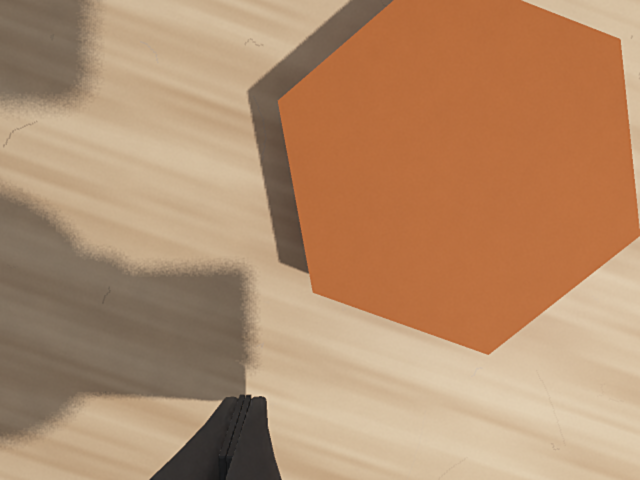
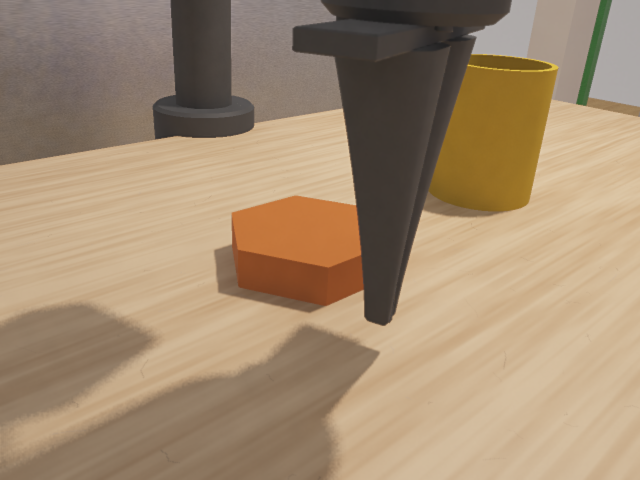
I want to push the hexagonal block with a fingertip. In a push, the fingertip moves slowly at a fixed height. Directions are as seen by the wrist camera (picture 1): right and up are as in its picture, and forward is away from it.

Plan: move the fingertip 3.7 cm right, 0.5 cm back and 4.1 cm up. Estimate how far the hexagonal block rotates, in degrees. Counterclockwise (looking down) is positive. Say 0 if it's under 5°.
0
